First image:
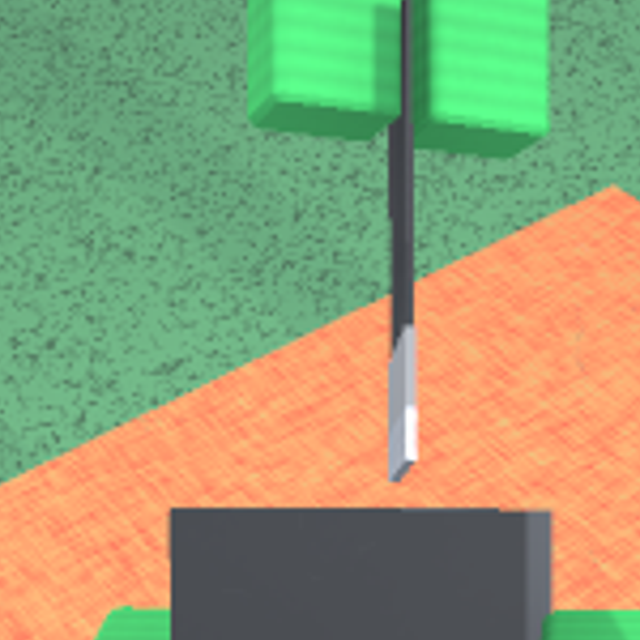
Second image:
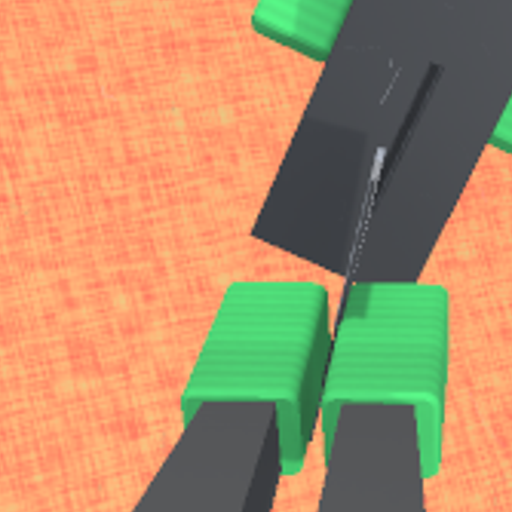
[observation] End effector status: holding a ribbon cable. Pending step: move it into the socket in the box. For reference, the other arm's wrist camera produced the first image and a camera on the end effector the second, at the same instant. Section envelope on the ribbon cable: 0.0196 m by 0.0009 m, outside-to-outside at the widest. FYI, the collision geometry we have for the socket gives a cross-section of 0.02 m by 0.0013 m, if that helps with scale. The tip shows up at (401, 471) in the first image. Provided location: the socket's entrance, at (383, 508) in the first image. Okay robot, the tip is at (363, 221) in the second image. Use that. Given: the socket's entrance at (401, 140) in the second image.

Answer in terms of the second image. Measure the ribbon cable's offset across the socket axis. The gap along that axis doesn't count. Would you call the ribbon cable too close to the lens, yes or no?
No

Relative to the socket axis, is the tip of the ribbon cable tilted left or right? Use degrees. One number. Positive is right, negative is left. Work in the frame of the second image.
1

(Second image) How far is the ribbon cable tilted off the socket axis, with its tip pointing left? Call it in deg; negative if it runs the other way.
-1

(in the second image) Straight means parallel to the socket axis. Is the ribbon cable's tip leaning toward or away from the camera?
It's leaning toward the camera.

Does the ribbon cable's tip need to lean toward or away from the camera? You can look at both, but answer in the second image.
It needs to lean away from the camera.

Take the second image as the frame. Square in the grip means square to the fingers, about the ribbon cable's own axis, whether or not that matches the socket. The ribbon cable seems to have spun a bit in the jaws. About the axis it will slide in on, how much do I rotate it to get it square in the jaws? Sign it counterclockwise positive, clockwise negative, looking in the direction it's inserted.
15°

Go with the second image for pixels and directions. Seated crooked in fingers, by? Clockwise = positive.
+15°

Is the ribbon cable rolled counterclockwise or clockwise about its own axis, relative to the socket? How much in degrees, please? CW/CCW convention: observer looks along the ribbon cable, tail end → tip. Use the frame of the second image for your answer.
counterclockwise, 11°

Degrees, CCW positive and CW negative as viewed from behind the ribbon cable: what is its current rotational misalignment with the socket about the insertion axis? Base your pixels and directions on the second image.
11°
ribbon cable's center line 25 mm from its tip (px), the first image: (400, 160)
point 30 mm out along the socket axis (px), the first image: (380, 97)
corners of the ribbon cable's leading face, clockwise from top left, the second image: (378, 147), (385, 149), (349, 290), (343, 288)
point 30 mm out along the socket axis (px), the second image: (387, 221)
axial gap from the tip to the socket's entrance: 2.9 mm
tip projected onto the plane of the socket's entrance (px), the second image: (365, 213)
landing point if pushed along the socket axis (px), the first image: (402, 508)

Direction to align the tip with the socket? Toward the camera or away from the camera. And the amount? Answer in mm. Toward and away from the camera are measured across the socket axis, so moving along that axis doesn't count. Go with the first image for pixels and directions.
toward, 10.5 mm

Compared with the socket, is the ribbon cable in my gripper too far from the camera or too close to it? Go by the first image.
It's too far from the camera.
